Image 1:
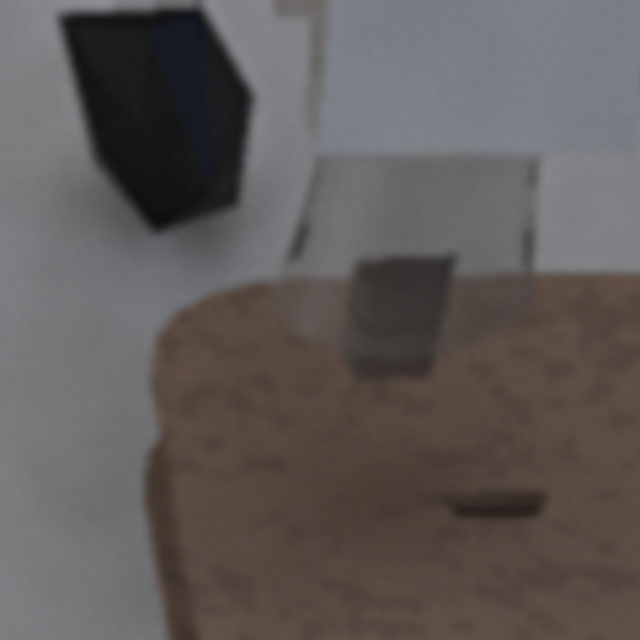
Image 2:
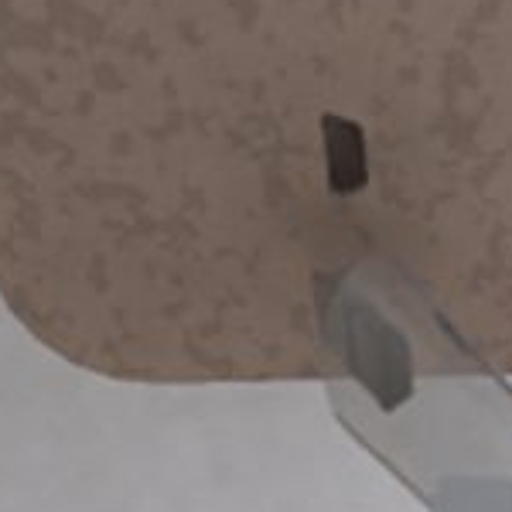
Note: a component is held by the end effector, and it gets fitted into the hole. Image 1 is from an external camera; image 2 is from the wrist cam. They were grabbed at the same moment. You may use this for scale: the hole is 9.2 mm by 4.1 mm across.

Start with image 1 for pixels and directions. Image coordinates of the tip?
(390,363)
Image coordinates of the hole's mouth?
(494,504)
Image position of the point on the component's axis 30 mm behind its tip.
(426,171)
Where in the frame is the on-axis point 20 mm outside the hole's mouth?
(517,291)
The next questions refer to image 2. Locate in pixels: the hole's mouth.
(345,156)
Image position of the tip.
(328,301)
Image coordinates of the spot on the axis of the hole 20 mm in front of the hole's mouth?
(327,250)
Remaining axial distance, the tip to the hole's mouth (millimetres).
12.5 mm
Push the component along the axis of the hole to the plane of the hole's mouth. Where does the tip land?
(339,242)
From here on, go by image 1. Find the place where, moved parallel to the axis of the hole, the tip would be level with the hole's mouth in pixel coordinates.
(378,495)
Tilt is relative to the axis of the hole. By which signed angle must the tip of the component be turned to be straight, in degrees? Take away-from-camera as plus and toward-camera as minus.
-30°
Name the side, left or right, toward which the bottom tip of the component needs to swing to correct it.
right
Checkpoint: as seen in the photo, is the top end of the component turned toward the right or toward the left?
right
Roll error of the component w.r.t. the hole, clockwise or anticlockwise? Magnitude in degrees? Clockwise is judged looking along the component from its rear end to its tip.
0°
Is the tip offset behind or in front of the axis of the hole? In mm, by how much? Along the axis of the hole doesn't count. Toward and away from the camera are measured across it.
behind, 0.1 mm
